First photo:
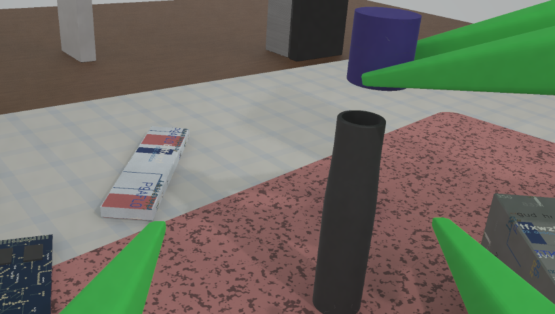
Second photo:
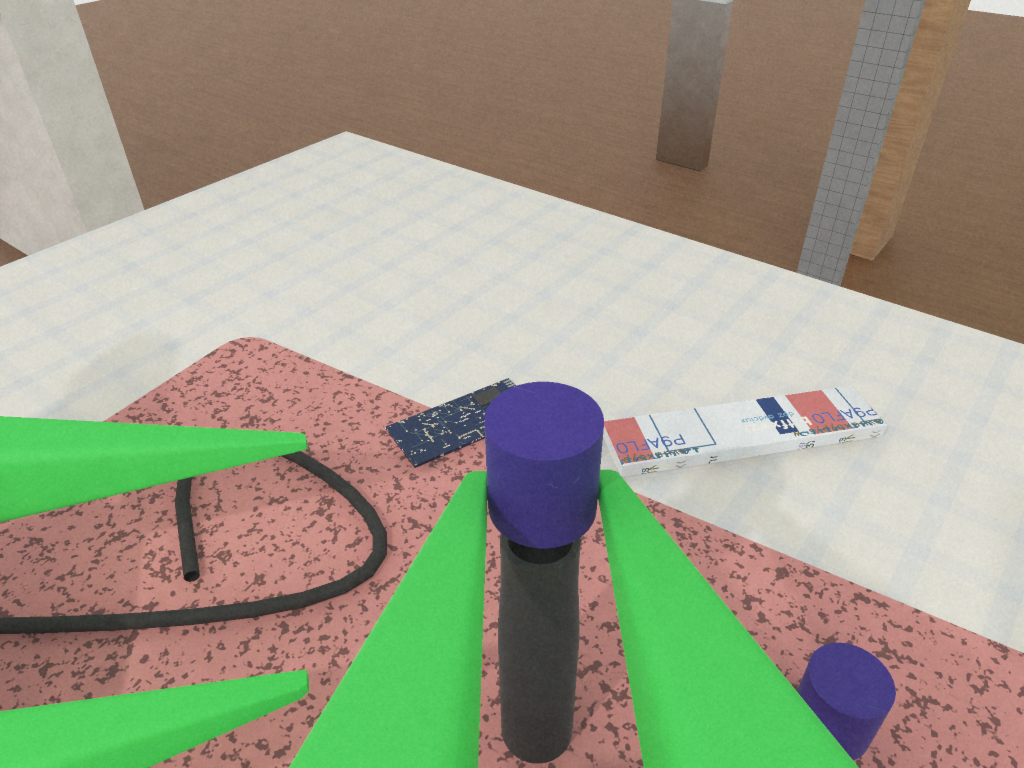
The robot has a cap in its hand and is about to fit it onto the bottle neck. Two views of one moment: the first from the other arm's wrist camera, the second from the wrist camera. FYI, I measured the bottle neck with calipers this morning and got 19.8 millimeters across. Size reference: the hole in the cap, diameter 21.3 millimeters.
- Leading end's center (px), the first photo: (377, 81)
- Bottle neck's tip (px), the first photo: (361, 118)
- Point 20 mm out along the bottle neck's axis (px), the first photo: (368, 69)
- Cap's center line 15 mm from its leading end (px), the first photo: (383, 43)
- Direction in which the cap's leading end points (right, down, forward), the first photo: [-0.07, 0.91, 0.41]
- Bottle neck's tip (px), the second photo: (540, 537)
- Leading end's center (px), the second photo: (542, 506)
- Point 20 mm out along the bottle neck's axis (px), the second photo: (541, 479)
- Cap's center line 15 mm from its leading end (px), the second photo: (543, 458)
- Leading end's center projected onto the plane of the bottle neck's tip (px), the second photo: (541, 551)
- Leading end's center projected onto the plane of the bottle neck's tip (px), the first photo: (372, 119)

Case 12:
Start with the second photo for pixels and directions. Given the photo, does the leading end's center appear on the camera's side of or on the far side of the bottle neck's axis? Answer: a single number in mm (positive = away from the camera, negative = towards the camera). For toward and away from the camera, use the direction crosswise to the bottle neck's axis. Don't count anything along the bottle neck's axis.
-4.2

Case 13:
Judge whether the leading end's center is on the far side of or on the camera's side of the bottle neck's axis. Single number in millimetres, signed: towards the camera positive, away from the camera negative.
4.2
